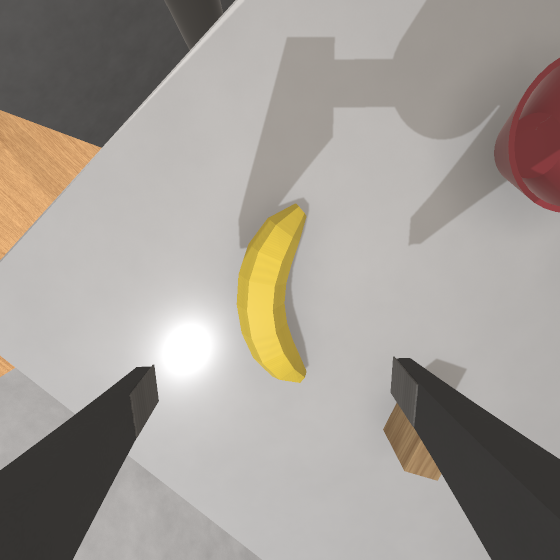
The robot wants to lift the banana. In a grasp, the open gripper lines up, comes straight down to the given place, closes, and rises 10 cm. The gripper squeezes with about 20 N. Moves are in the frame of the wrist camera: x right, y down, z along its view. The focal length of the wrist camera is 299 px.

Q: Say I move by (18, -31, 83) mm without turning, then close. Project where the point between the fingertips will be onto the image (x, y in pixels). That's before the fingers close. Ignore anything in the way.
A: (302, 298)

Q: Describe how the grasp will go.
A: It's held firmly, and lifts cleanly.
